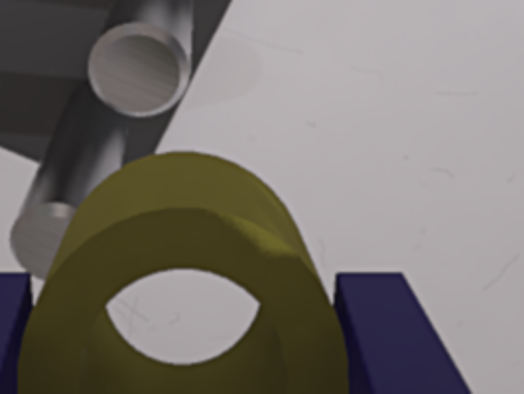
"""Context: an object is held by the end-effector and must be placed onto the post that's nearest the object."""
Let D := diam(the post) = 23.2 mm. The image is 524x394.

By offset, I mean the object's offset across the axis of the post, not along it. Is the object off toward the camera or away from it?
away
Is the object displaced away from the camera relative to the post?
Yes
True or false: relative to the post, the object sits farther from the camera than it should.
True
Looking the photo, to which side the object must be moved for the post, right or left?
Left
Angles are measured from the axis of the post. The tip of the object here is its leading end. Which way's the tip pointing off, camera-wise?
Away from the camera.
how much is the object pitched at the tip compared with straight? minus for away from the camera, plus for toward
-17°
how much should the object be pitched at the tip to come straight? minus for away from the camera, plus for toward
+17°
